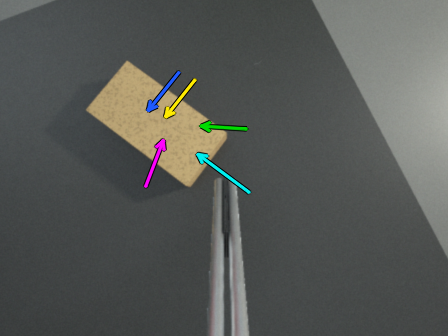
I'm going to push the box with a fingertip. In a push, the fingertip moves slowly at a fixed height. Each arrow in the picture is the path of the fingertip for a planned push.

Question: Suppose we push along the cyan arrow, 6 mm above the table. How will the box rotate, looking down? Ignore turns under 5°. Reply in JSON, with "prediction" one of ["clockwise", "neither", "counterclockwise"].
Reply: {"prediction": "neither"}
